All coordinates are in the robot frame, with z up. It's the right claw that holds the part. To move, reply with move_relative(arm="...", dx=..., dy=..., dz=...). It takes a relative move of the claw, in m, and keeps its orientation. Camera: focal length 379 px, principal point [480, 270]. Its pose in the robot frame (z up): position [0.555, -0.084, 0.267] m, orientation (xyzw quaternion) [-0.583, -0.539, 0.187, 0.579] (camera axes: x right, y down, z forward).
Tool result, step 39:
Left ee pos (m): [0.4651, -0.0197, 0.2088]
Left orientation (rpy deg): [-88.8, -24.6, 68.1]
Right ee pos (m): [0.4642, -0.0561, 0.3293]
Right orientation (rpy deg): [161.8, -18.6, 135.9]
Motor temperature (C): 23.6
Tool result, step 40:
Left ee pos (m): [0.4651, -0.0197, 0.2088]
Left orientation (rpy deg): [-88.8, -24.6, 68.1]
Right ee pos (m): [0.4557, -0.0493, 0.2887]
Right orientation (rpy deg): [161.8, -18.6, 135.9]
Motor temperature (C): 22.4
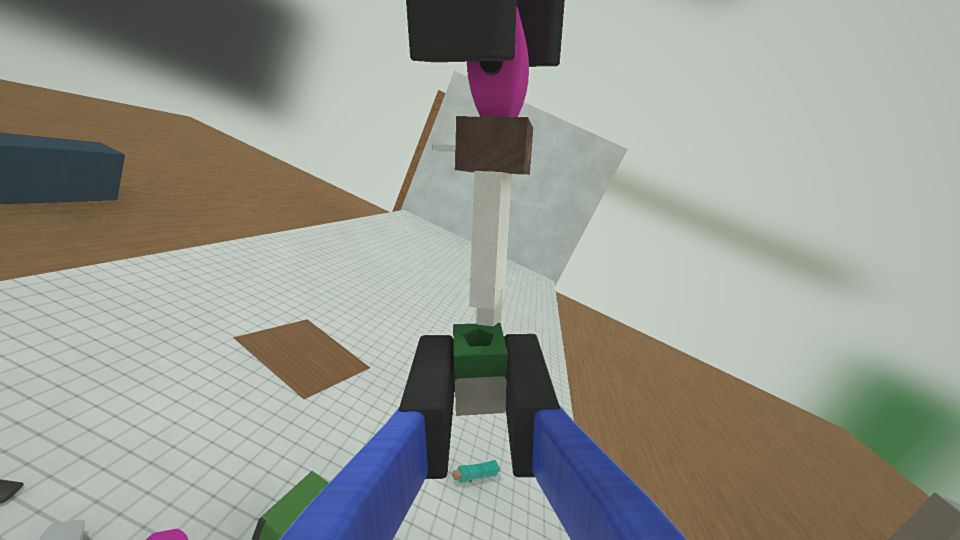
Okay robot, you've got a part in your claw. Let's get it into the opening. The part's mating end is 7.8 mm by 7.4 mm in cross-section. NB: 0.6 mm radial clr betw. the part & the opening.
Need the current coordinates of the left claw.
[0.4651, -0.0197, 0.2088]

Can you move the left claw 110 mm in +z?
move_relative(arm="left", dx=0.0000, dy=0.0000, dz=0.1100)
